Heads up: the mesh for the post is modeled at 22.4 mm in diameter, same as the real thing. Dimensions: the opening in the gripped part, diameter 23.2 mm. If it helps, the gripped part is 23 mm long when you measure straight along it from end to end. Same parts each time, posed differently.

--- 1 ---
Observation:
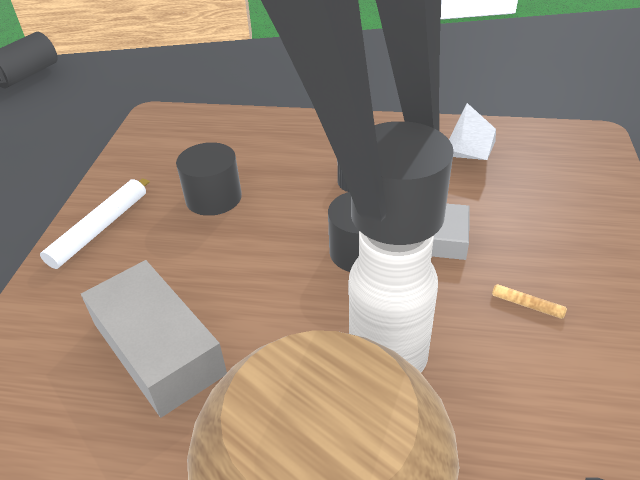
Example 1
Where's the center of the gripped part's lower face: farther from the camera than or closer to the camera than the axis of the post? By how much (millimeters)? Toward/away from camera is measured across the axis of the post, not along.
0.0 mm
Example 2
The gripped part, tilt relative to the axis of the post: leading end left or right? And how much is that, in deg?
0.0°
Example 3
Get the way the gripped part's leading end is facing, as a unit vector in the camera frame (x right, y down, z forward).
[0.04, 0.73, 0.68]

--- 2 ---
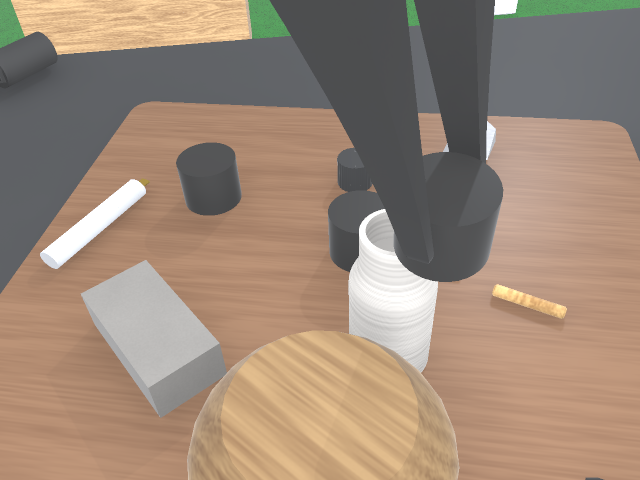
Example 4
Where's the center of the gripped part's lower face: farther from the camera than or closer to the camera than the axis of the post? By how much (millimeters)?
closer, 6.7 mm
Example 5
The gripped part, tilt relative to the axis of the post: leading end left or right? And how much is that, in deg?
right, 0.6°
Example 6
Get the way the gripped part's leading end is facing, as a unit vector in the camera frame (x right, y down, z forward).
[0.07, 0.65, 0.76]

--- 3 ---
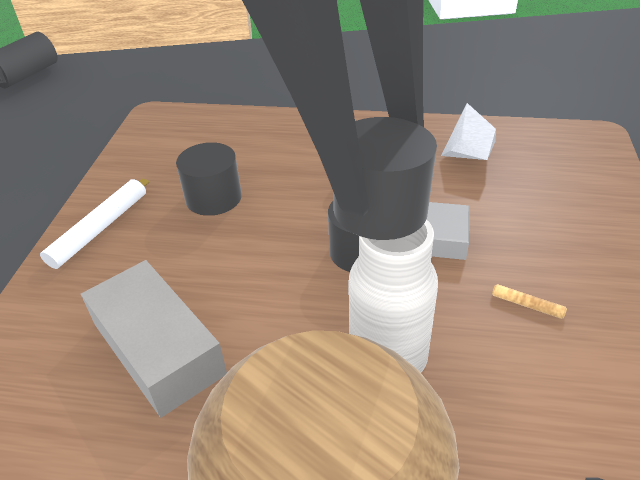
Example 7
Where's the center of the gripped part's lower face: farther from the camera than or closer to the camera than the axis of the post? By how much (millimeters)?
closer, 0.7 mm
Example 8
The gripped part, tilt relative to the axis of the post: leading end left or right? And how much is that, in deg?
left, 1.3°
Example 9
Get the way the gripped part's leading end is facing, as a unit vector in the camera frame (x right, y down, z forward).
[0.01, 0.76, 0.65]
